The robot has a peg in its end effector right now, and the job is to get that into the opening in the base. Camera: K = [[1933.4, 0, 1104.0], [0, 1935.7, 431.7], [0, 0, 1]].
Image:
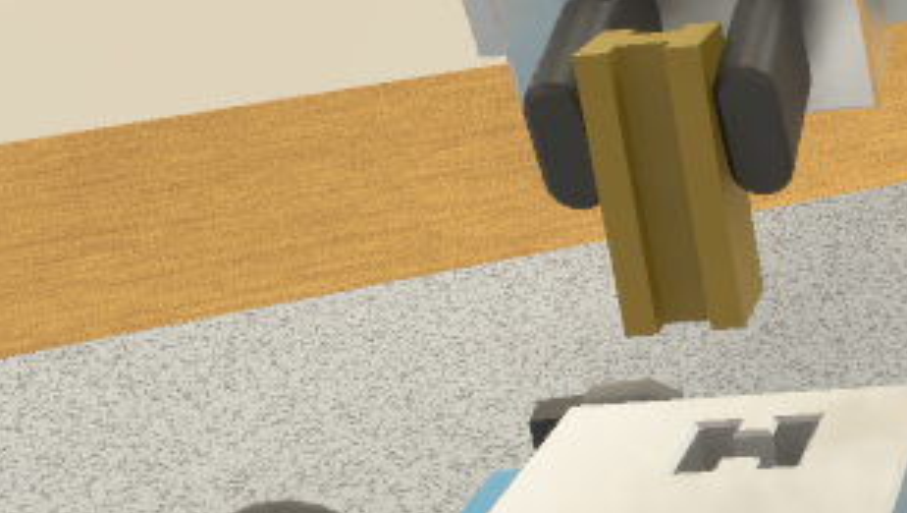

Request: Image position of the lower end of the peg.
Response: (696, 313)
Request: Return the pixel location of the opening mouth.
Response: (745, 443)
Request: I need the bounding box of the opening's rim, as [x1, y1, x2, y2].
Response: [671, 416, 816, 470]
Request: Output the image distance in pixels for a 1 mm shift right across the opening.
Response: 6.0
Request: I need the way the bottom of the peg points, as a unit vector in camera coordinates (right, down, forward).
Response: [0.08, 0.92, 0.38]
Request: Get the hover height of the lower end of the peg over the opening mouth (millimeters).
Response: 23 mm
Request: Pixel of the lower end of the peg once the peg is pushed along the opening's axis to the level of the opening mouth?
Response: (718, 440)
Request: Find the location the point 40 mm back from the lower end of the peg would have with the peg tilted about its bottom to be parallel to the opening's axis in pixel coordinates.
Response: (655, 74)
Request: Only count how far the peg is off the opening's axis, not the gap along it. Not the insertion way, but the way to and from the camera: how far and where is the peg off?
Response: 3 mm too far from the camera
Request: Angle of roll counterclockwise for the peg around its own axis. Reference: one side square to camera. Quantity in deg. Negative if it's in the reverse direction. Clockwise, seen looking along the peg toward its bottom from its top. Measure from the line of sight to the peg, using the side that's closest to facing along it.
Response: -14
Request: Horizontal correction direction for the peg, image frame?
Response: right
